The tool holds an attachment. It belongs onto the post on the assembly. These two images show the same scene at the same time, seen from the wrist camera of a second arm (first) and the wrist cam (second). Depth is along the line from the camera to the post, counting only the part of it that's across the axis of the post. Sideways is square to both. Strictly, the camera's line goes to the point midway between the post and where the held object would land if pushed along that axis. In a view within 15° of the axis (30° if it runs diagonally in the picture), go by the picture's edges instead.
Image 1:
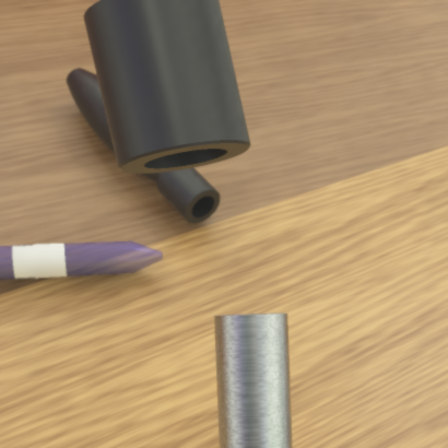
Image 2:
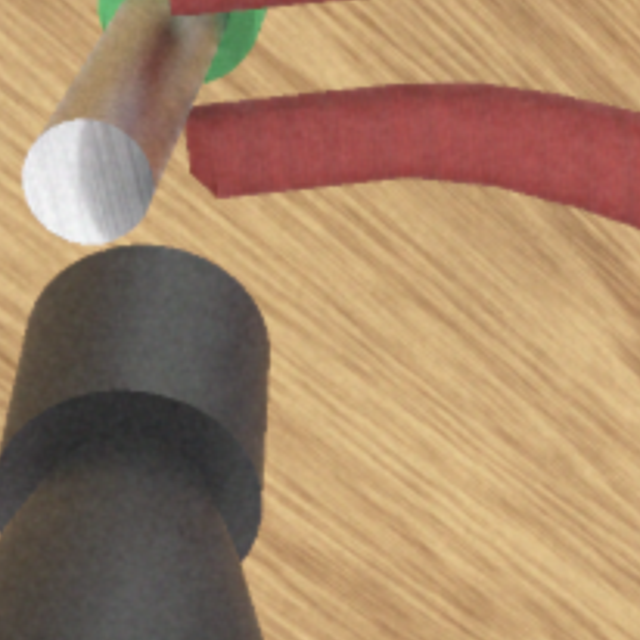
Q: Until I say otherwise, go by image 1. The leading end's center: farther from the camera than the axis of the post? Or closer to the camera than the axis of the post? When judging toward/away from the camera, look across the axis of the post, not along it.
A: closer
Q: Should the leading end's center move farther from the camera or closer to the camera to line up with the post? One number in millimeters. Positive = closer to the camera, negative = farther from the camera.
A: -4.4
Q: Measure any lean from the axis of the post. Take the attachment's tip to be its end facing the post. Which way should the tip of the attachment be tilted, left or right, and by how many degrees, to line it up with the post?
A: Left, 10 degrees
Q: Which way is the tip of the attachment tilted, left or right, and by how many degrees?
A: Right, 10 degrees
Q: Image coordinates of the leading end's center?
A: (186, 158)
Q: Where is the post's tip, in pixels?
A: (251, 314)
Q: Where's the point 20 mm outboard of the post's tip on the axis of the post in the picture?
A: (245, 153)
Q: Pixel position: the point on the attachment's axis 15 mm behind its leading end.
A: (157, 31)
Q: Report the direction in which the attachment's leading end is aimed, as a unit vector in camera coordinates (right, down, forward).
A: [0.20, 0.98, 0.07]
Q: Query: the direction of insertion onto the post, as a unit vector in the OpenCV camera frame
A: [0.03, 1.00, 0.04]
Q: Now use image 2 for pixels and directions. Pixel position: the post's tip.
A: (88, 182)
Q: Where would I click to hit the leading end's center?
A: (148, 348)
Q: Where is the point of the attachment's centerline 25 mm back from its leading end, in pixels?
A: (116, 583)
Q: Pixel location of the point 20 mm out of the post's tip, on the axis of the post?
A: (38, 278)
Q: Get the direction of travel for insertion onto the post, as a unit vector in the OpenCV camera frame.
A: [-0.02, -0.35, 0.93]
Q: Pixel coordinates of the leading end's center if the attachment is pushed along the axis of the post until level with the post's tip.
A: (183, 253)
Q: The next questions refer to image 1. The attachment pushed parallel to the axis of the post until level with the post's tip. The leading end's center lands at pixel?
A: (192, 316)
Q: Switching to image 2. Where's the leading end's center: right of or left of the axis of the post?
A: right
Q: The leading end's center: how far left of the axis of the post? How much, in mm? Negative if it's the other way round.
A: -8.0
